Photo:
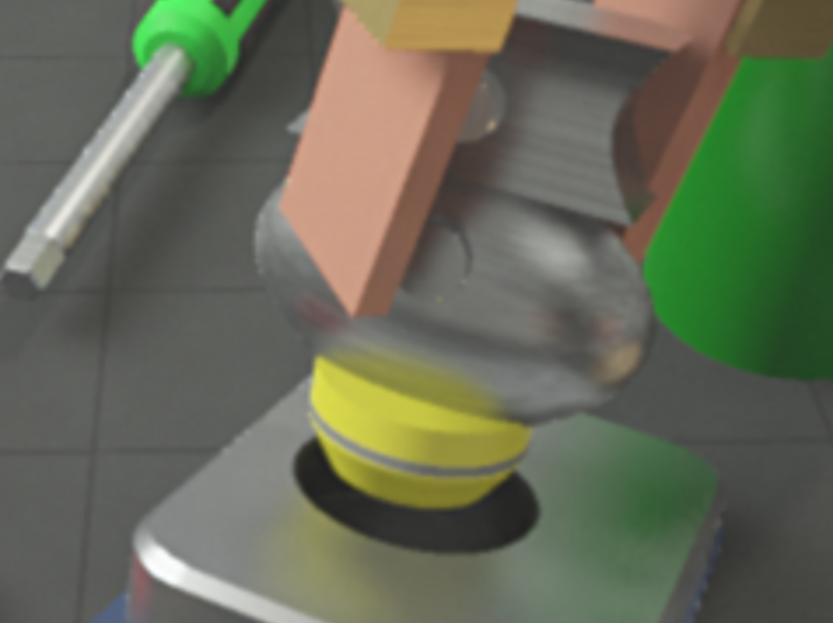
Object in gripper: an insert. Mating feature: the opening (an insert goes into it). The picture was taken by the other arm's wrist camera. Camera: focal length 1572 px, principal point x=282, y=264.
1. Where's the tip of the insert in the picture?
x=409, y=465
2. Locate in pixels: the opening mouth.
x=415, y=484
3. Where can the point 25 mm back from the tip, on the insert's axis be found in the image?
x=442, y=306
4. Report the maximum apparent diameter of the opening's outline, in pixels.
238
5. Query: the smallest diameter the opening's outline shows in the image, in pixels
114
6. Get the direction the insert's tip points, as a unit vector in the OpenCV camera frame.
[-0.15, 0.92, 0.36]
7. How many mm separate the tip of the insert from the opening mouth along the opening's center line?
2.0 mm
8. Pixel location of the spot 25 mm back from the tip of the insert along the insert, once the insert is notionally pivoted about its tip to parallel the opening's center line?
x=442, y=307
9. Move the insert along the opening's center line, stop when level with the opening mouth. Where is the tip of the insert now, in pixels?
x=407, y=477
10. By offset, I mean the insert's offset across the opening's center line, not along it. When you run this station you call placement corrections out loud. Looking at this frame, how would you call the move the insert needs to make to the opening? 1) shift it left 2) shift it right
2
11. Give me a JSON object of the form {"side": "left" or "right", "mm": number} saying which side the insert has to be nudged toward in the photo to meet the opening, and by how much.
{"side": "right", "mm": 1.4}
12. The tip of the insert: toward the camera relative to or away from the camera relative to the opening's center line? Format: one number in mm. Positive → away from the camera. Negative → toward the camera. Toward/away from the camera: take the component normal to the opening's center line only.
1.6
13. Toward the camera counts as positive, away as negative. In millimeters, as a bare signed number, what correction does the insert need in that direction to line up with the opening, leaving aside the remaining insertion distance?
1.6
